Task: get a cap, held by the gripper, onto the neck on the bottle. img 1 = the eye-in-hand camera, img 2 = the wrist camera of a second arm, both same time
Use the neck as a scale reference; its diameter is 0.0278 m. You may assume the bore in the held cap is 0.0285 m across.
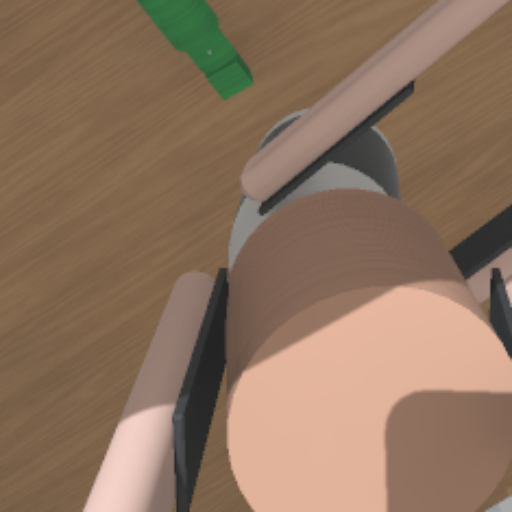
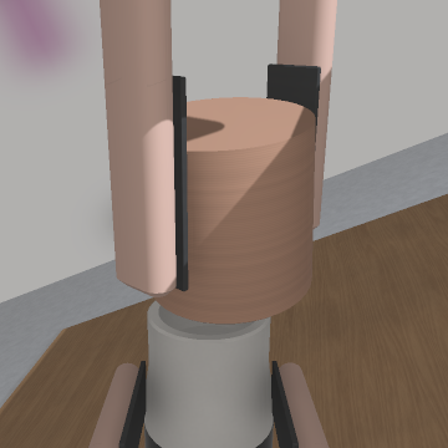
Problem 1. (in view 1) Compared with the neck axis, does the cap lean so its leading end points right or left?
left

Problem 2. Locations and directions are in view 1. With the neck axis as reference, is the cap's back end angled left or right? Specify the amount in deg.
8° right

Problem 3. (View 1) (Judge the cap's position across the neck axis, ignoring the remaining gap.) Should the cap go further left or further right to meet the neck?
left

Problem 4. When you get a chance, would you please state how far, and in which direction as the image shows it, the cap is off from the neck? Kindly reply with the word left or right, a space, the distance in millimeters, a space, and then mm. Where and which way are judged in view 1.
right 4 mm

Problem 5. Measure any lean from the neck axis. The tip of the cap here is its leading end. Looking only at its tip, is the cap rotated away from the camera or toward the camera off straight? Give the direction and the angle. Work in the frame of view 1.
Away from the camera, 3°

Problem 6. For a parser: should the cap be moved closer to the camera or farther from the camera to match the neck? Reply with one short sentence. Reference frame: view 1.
It should be moved farther from the camera.

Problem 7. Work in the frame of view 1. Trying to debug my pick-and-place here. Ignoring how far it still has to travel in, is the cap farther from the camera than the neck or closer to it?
Closer
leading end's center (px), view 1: [342, 298]
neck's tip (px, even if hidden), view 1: [310, 320]
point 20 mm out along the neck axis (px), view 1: [302, 394]
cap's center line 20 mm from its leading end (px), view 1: [362, 370]
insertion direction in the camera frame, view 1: [-0.02, -0.23, 0.97]
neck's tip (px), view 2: [209, 309]
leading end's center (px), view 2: [230, 277]
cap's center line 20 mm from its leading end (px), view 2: [224, 183]
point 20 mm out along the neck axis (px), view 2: [209, 225]
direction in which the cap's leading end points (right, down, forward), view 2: [0.06, 0.88, 0.48]
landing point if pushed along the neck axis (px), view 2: [229, 333]
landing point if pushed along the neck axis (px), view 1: [343, 257]
